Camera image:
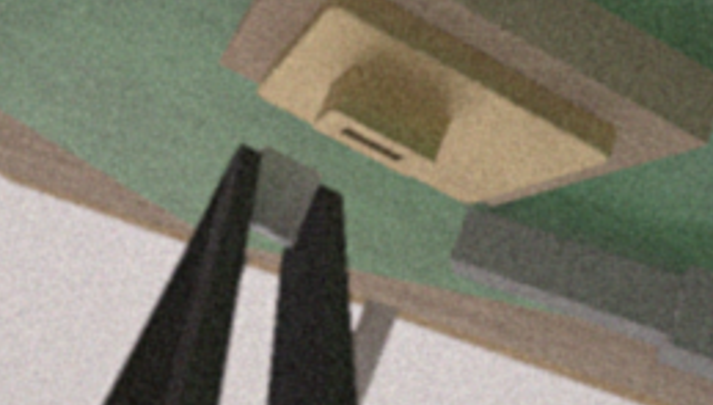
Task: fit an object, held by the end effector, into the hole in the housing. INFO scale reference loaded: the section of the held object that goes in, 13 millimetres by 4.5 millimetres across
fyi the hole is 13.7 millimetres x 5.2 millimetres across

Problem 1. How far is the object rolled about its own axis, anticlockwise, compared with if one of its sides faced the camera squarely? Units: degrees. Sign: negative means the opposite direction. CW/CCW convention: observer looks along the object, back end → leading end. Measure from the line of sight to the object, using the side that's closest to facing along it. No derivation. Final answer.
-9
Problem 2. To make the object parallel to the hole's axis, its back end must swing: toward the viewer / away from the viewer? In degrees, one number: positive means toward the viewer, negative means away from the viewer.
0
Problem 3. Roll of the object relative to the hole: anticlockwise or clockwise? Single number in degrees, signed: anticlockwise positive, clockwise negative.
0
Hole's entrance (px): [371, 144]
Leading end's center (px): [291, 161]
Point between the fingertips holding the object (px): [273, 191]
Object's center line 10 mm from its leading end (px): [270, 206]
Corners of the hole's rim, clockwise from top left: [338, 132], [346, 126], [405, 157], [396, 162]
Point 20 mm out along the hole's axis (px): [334, 233]
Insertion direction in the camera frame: [0.39, -0.87, 0.30]
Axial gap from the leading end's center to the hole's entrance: 11.0 mm
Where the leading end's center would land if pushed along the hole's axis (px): [313, 112]
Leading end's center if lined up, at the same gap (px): [351, 192]
